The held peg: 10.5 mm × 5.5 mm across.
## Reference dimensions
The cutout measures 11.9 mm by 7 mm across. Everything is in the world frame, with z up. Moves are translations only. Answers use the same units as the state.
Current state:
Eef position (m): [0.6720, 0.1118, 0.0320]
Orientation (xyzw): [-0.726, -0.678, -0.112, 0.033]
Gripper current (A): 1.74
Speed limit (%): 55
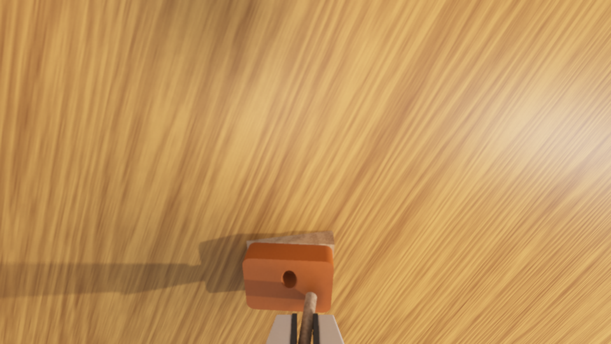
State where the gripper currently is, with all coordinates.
[0.6720, 0.1118, 0.0320]
